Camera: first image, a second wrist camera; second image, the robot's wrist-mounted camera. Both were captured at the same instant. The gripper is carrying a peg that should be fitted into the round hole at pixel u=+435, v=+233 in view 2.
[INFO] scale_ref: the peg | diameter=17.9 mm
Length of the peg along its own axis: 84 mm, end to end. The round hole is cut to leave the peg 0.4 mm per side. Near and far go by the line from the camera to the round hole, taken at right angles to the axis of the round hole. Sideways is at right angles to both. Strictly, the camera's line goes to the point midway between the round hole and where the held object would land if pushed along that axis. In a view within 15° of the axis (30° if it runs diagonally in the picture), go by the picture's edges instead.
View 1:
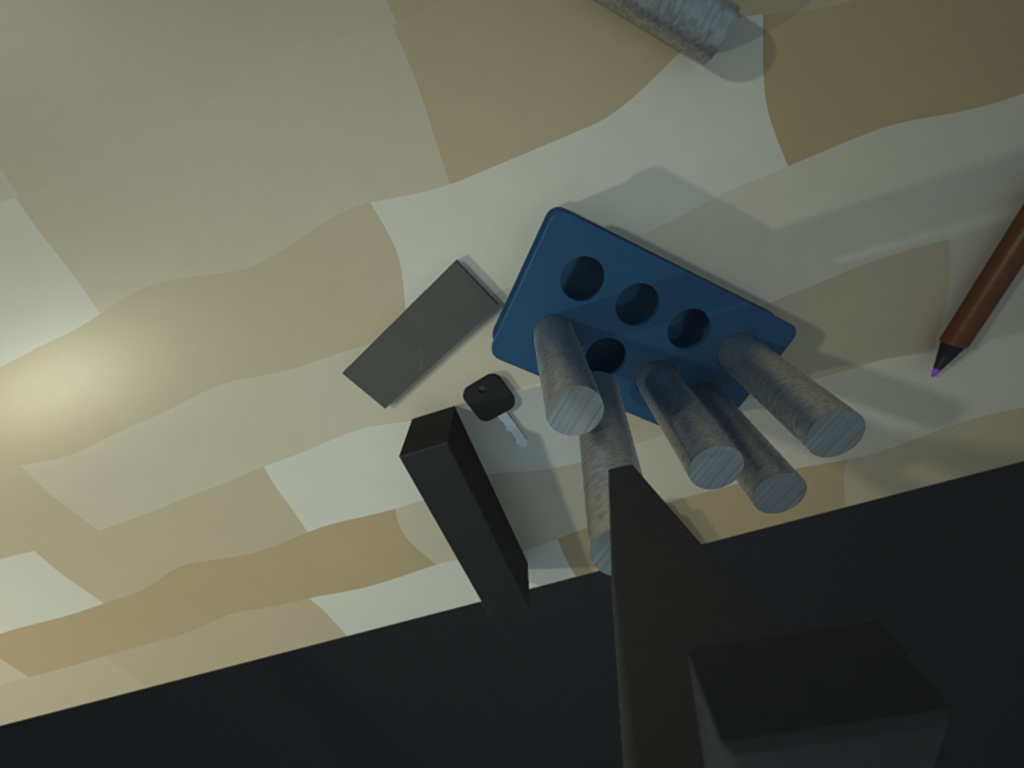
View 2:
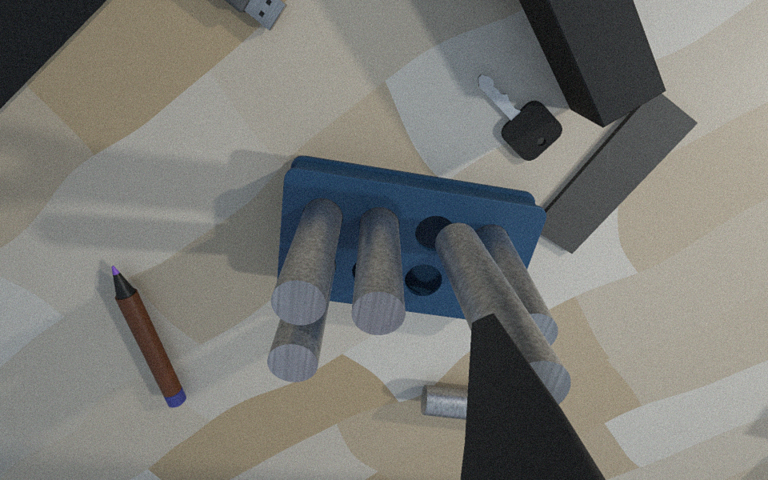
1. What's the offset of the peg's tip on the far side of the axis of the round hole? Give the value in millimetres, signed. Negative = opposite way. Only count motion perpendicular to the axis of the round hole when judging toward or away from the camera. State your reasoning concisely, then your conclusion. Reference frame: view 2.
View 2: tip at (456,242), round hole at (435,233)
View 1: tip at (596,390), round hole at (605,357)
Let g be the gap along the axis, d the offset away from view 2's camera, and s the offset to the right in view 2
s ≈ 8.0 mm
In view 2 it looks 5.6 mm out along the axis: 0.47 g + 0.88 d - 0.04 s = 5.6
In view 1 it looks 10.6 mm out along the axis: 0.44 g - 0.8 d - 0.41 s = 10.6
Solving: g = 22.2 mm, d = -5.1 mm
Final answer: -5.1

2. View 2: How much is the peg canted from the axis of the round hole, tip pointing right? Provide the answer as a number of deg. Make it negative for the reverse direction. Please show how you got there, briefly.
Tip at (456,242)
50 mm back along its center line: (493,310)
If it were straight, that would be at (479,316)
The difference has a component of 14.6 px right
At about 3.19 px/mm, that's 14.6 / 3.19 = 4.6 mm
Its tail end leans asin(4.6 / 50) = 5° that way, so its tip points left
Final answer: -5

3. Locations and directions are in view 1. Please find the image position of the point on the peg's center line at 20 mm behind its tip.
(601,416)

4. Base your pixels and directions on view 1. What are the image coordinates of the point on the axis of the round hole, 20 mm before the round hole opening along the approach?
(615,376)

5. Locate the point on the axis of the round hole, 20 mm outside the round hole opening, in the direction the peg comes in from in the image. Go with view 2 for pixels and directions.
(439,255)

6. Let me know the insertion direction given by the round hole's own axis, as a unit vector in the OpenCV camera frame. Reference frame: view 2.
[0.00, -0.47, 0.88]

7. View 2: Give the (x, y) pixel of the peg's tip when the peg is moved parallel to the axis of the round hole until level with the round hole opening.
(449,219)

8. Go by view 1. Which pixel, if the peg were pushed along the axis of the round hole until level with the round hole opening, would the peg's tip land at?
(587,368)
